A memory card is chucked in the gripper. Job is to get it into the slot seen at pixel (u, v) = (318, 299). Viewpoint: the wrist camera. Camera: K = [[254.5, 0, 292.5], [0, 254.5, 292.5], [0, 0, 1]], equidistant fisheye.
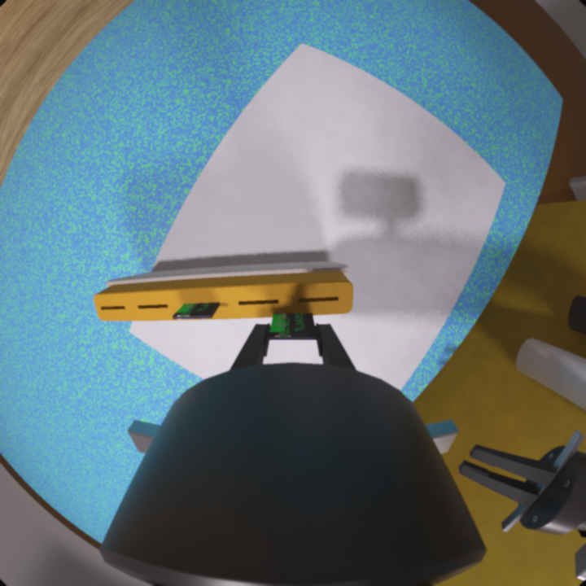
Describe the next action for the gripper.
Tilt the memory card's rear end 2 degrees to the far side, pivoting on its leading end. Turn it 2 degrees counterclockwise, as seen from its rear end. Move the memory card 17.0 mm right and 6.2 mm to the near side. Then slide it straight in.
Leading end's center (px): (292, 314)
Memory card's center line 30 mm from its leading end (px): (293, 336)
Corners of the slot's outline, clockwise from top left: (298, 298), (338, 296), (338, 300), (298, 302)
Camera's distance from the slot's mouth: 15.3 cm
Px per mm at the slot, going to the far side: 1.5
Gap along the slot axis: 0.5 mm
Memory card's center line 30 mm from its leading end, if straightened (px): (294, 338)
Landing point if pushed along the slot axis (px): (292, 314)
